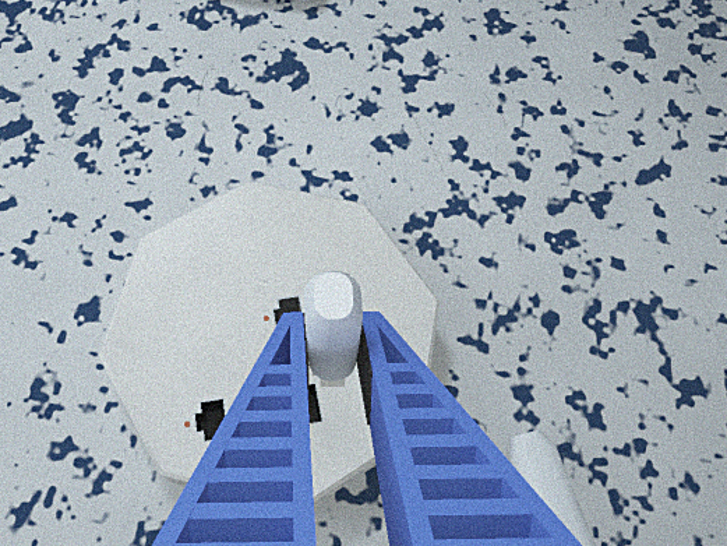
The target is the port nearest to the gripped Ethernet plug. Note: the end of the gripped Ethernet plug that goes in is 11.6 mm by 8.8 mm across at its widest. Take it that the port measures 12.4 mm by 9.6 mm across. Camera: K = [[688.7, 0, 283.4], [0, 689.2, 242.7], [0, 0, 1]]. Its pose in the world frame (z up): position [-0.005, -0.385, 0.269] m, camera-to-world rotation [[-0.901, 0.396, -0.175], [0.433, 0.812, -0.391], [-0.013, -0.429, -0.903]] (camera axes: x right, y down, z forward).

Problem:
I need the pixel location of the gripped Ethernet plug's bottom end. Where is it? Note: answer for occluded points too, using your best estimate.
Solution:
(331,366)
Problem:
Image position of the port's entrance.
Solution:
(307,404)
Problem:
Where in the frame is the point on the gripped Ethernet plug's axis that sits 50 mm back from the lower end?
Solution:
(333,304)
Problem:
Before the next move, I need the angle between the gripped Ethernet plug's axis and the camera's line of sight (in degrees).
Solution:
15°
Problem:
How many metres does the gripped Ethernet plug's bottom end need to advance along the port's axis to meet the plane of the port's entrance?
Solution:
Can't tell exactly from nearly end-on: about 0.0280 to 0.0520 m. A side view would settle it.
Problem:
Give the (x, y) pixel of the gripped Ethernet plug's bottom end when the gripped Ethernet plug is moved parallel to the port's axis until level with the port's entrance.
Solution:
(325,397)
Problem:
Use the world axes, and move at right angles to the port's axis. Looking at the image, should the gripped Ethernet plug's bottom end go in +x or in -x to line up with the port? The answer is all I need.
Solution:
+x
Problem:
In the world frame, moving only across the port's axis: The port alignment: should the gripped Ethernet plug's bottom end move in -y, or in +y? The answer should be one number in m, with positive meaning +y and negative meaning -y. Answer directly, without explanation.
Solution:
-0.0007
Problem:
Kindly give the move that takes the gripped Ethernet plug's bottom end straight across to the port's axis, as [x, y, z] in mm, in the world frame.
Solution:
[6.4, -0.7, 0.0]
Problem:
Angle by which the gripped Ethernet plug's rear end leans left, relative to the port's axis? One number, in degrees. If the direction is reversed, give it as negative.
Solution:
2
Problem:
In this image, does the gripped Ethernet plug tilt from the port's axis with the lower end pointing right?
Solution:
Yes
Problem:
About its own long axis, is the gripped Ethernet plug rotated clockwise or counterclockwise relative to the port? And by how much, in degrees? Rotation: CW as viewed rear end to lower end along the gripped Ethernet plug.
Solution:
Clockwise, 9°
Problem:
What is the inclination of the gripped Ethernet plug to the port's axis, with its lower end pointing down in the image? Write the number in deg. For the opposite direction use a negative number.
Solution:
0
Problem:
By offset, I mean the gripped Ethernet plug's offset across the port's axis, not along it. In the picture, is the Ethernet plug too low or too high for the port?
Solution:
It's too high in the picture.
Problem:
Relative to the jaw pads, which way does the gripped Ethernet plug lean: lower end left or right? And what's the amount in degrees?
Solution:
Right, 2°
